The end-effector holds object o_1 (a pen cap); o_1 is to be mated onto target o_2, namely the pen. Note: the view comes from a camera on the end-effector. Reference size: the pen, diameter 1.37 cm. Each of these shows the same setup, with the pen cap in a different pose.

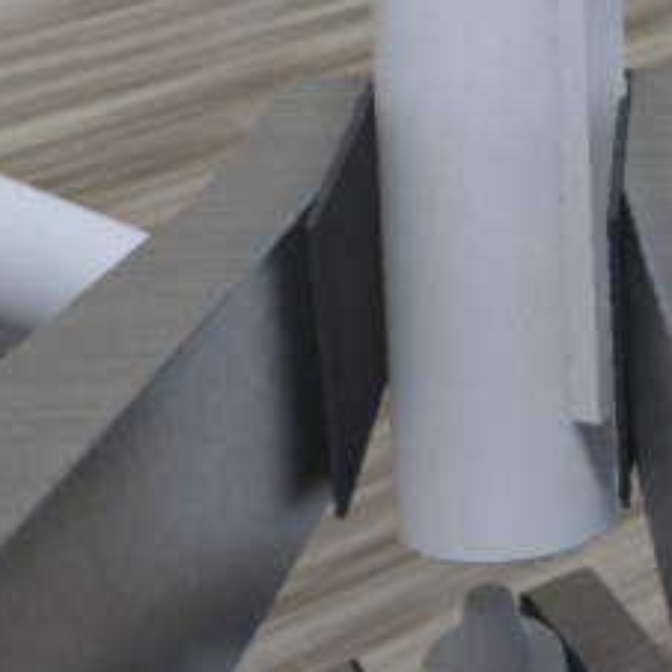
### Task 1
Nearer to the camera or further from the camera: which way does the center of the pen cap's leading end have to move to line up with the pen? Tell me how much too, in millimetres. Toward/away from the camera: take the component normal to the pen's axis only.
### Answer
1.3 mm further
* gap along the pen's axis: 8.5 mm

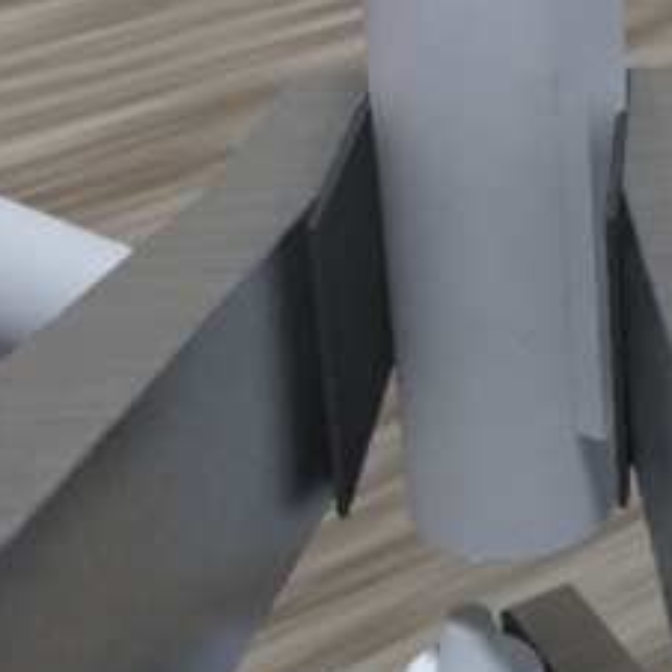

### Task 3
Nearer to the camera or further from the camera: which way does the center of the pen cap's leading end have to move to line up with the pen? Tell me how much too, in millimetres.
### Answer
3.5 mm nearer
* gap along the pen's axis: 9.1 mm

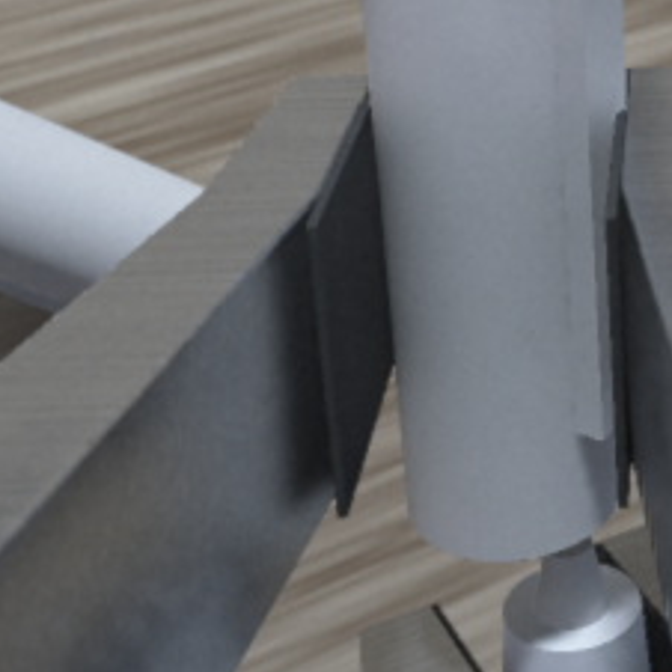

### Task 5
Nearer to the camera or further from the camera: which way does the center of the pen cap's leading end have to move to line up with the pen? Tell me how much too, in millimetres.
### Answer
1.2 mm nearer
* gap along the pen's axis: 4.4 mm

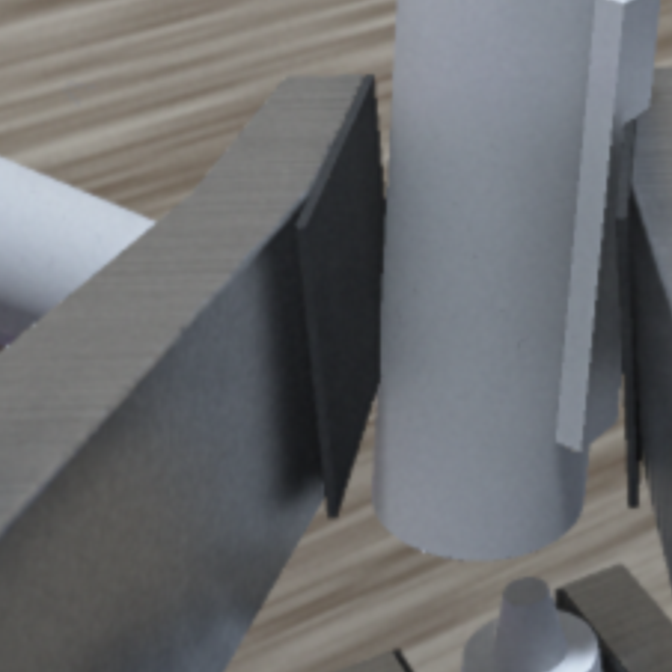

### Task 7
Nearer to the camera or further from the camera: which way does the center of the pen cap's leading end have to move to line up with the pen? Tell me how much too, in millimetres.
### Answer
0.2 mm further
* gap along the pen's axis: 10.5 mm
